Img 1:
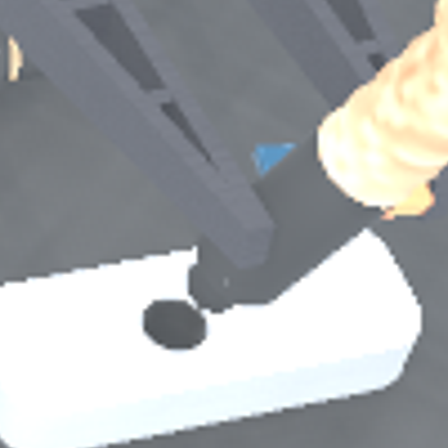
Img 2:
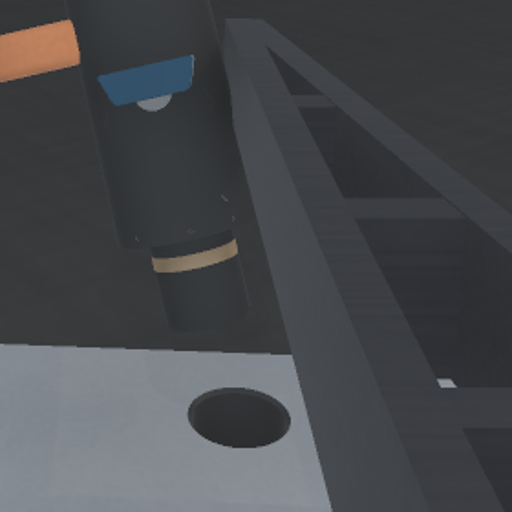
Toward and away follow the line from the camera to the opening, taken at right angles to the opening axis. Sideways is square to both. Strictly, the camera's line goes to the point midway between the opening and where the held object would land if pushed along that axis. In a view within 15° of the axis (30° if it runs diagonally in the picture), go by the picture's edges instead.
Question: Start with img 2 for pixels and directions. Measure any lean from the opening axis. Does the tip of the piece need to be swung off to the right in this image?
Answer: No.

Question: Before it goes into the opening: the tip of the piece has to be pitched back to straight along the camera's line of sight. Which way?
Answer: Away from the lens

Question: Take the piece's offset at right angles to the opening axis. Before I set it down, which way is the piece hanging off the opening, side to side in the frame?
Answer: Left

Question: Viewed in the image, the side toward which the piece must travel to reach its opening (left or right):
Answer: Right

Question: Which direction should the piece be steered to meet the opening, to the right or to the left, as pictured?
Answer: It should be steered to the right.

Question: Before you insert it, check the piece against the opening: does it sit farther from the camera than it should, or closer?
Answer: Farther

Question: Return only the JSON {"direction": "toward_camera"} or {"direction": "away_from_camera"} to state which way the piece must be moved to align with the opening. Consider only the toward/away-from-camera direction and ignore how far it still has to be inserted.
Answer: {"direction": "toward_camera"}
